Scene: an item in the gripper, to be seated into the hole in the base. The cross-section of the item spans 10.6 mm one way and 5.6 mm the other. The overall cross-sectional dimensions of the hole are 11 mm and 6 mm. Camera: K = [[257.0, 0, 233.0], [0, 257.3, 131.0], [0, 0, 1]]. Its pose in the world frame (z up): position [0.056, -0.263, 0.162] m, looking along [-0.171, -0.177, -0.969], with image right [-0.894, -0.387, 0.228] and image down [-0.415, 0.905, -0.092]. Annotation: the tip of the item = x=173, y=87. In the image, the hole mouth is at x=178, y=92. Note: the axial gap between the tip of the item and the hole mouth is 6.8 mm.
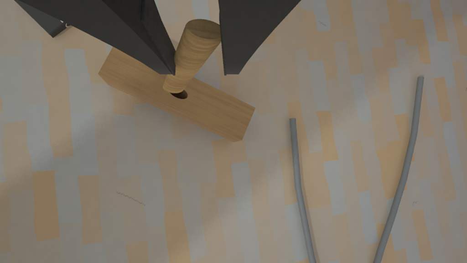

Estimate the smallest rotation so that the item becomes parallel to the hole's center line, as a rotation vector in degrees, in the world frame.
[0, 7, 0]
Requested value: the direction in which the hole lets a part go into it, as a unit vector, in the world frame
[0.00, 0.00, -1.00]
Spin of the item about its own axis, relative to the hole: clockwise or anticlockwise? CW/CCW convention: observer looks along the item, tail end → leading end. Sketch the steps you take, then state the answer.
Across its leading end, its midline runs from x=163, y=87 to x=182, y=88
Matched to the hole, that would run from x=164, y=83 to x=181, y=92
So it's rolled about 23° anticlockwise
Answer: Anticlockwise
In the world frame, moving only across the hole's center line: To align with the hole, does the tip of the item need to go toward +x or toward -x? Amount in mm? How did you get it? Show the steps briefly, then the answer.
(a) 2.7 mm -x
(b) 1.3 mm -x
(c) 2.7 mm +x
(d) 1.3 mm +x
Move to the right ≈ 2.7 mm, along [-0.92, -0.40, 0.00]
Move toward the bottom of the picture ≈ 0.6 mm, along [-0.40, 0.92, 0.00]
x: 2.7 × -0.92 + 0.6 × -0.4 = -2.7 mm
Answer: a
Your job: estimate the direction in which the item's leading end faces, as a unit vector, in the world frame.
[0.12, 0.00, -0.99]
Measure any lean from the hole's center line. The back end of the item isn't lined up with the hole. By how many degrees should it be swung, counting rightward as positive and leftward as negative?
-6°
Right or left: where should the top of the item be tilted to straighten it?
left
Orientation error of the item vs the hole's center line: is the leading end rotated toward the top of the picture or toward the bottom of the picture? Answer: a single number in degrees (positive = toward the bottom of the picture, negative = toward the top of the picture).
-3
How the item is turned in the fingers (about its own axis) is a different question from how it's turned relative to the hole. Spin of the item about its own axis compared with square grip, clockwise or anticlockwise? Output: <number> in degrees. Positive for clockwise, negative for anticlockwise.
+1
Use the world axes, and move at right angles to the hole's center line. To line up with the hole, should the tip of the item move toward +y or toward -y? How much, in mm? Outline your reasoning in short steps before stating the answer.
Move to the right ≈ 2.7 mm, along [-0.92, -0.40, 0.00]
Move toward the bottom of the picture ≈ 0.6 mm, along [-0.40, 0.92, 0.00]
y: 2.7 × -0.4 + 0.6 × 0.92 = -0.5 mm
Answer: -y, 0.5 mm
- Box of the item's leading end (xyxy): [163, 83, 182, 92]
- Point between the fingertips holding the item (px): x=200, y=63
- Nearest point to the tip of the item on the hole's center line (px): x=178, y=89
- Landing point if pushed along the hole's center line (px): x=173, y=91
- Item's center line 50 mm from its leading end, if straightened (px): x=173, y=48
